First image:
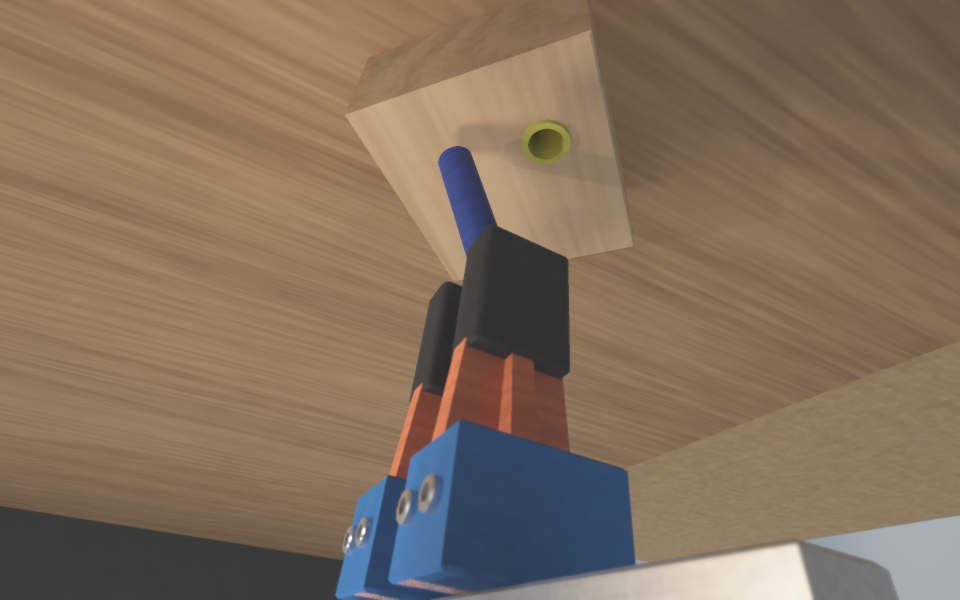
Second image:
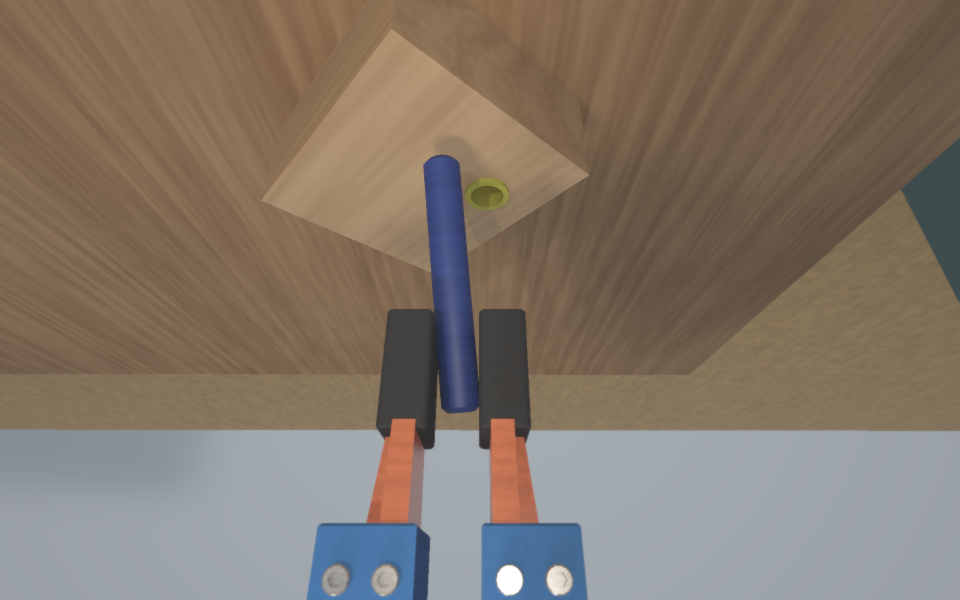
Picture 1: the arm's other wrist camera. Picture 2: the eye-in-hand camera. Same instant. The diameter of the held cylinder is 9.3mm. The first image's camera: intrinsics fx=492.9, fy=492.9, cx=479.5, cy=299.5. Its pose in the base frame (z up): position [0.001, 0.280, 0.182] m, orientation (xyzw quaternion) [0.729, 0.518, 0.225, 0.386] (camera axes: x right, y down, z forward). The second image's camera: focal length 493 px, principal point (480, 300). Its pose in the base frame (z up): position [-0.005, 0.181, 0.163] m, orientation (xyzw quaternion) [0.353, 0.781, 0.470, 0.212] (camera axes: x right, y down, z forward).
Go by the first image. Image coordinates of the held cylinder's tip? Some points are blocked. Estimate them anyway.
(454, 157)

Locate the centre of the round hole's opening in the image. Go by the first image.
(546, 144)

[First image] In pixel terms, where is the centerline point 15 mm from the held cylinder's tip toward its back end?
(467, 196)

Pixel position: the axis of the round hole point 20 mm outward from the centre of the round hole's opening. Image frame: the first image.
(546, 193)

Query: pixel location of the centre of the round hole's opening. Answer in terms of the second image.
(487, 196)

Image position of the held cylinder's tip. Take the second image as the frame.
(441, 160)

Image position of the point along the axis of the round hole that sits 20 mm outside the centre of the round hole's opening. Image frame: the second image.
(487, 252)

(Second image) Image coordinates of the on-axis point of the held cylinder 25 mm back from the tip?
(448, 255)

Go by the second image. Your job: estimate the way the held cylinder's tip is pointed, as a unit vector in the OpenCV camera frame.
[-0.09, -0.98, 0.17]

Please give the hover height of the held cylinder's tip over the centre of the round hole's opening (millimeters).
6

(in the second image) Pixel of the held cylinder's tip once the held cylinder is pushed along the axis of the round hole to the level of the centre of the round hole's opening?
(442, 142)

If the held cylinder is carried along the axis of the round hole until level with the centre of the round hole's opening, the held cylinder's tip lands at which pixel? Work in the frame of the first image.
(456, 143)

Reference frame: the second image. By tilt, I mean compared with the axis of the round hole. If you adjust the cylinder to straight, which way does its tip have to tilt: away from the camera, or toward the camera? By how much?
Away from the camera, 17.9 degrees

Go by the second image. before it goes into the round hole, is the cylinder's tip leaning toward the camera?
yes

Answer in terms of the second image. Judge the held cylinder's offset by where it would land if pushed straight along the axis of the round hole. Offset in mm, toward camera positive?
21 mm

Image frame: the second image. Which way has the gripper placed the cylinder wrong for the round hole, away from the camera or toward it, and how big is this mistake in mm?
Toward the camera, 21 mm.

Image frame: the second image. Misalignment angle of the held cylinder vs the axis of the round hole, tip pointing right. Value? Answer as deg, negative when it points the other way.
-5.8

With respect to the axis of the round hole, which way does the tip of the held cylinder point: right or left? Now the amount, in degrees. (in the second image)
5.8° left

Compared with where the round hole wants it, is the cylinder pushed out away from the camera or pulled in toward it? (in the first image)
Pushed out

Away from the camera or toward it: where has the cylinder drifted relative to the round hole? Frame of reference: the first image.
Away from it
